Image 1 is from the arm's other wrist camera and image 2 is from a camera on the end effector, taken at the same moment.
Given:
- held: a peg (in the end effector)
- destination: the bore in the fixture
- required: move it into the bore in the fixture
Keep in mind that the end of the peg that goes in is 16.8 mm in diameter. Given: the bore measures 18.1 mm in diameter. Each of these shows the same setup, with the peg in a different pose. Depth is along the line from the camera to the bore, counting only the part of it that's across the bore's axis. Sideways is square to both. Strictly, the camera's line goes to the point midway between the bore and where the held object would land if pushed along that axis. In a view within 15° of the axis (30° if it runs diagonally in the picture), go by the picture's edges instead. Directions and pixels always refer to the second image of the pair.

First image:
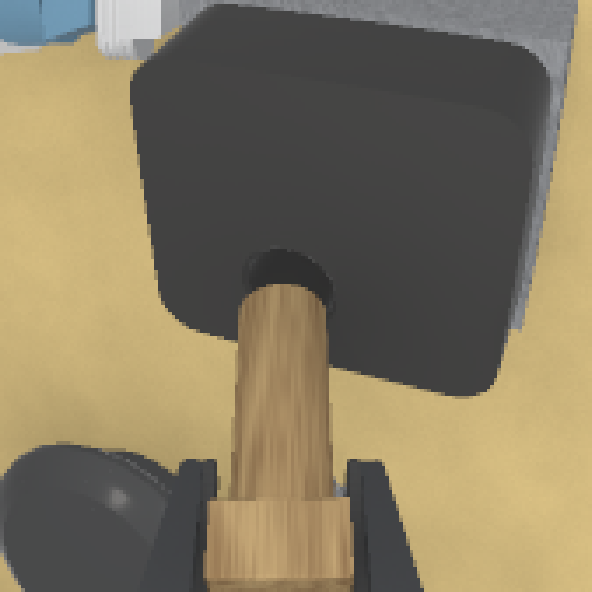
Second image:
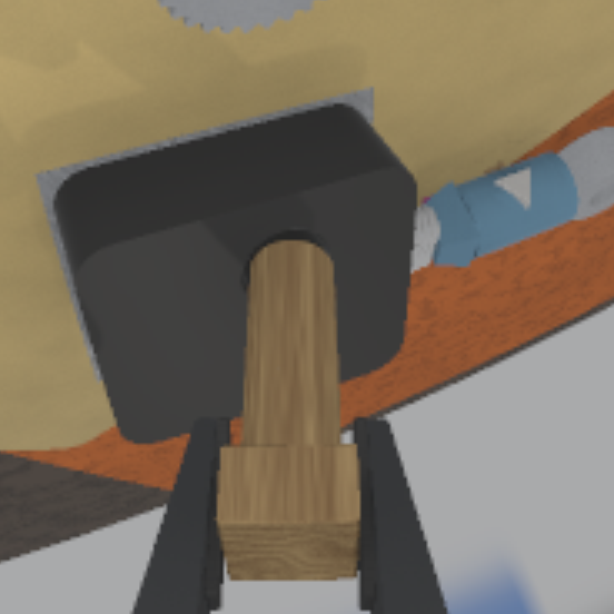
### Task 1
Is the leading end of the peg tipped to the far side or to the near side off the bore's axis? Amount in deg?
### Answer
9° to the far side

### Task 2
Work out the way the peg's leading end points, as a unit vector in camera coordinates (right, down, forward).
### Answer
[0.03, -0.60, 0.80]

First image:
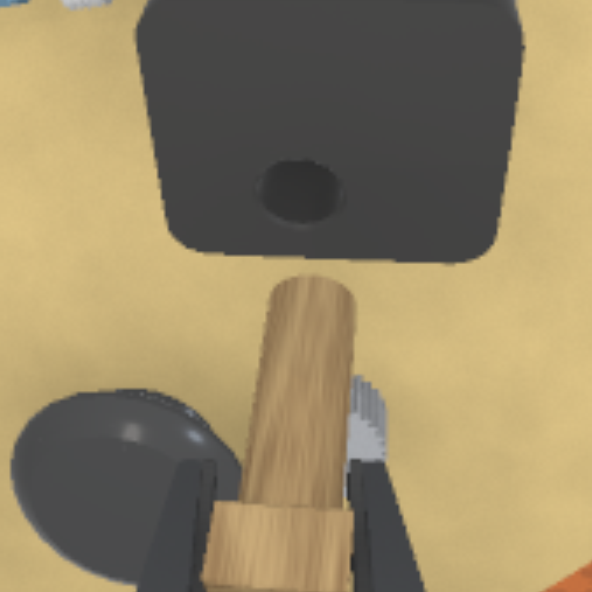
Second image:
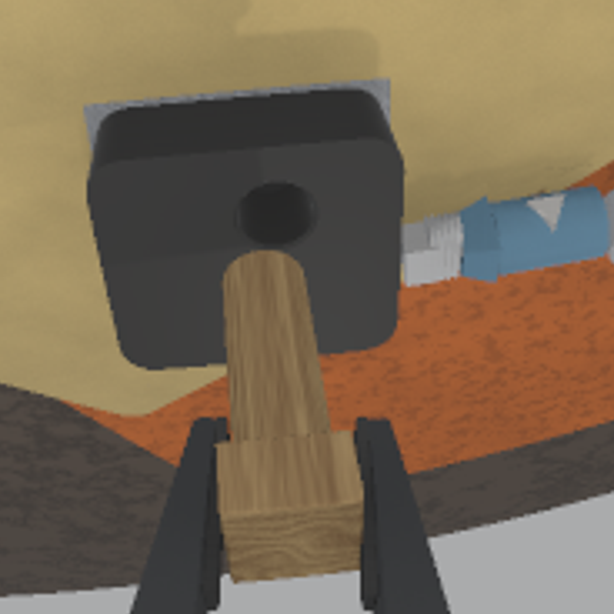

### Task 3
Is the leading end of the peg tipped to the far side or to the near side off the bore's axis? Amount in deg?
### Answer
0°

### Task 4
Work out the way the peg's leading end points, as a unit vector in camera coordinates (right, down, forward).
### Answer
[-0.07, -0.53, 0.84]
